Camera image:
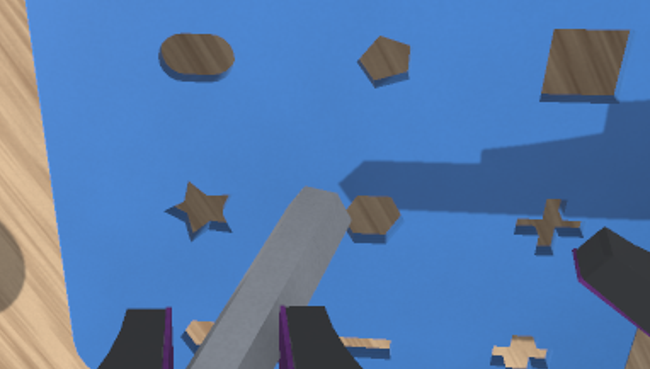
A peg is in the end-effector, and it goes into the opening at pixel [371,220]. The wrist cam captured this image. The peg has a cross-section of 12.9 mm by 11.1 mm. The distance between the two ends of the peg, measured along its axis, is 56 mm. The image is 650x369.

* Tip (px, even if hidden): x=320, y=210
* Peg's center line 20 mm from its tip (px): x=284, y=274
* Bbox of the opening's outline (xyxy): [340, 195, 403, 244]
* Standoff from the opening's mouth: 0.92 cm
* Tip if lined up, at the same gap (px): x=373, y=245
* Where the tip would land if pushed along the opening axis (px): x=321, y=186

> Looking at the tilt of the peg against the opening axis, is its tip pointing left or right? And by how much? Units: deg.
Right, 19°

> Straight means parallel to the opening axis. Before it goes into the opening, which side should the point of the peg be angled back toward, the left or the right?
It should be angled back toward the left.

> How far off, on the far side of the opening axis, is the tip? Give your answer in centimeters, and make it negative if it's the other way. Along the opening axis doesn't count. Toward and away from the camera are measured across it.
-0.85

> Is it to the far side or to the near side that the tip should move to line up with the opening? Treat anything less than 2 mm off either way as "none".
Far side

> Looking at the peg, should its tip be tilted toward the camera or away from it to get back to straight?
away

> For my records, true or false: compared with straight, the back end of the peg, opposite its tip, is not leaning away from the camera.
False
